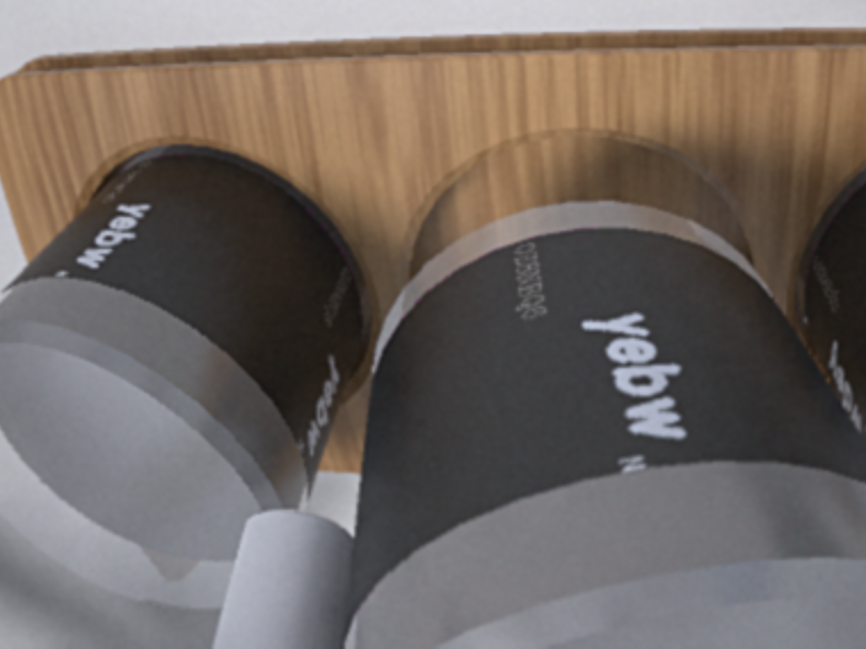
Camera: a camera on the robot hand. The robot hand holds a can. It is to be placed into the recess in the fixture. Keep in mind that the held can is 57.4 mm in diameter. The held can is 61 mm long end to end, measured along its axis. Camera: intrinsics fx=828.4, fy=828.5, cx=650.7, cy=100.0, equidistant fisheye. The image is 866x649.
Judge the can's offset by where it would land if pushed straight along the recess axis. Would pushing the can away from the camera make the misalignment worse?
No

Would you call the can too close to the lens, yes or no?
Yes

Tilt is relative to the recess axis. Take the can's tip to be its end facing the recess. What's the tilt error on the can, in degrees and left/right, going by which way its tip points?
7° left

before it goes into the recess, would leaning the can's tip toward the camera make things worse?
no
